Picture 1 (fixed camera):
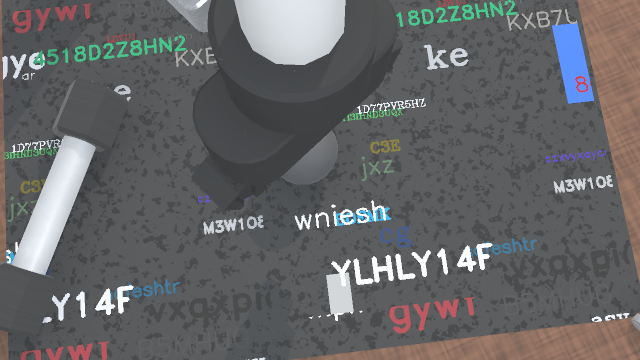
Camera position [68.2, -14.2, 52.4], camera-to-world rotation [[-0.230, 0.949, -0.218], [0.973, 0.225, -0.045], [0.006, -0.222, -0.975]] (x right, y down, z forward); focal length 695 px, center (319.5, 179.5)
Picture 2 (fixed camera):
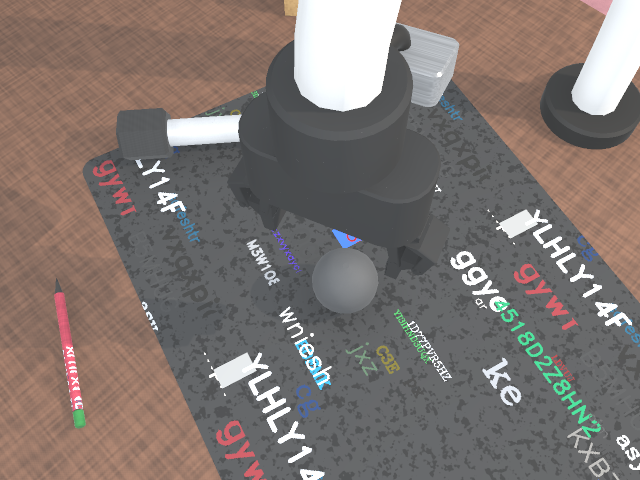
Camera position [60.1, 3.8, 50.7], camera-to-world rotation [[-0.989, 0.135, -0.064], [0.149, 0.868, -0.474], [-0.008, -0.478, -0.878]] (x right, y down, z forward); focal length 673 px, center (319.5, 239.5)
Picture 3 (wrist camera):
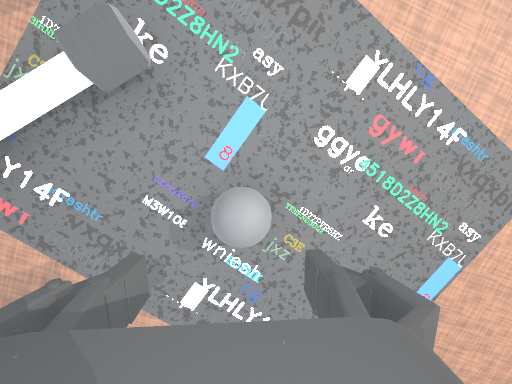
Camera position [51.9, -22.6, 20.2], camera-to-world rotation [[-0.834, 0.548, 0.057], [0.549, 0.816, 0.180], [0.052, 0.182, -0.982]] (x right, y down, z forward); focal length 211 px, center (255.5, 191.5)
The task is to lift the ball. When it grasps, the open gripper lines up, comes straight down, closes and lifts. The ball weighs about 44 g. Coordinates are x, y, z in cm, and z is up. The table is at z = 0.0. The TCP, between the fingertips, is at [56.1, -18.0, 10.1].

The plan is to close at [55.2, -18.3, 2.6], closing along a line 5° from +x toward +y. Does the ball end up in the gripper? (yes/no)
yes
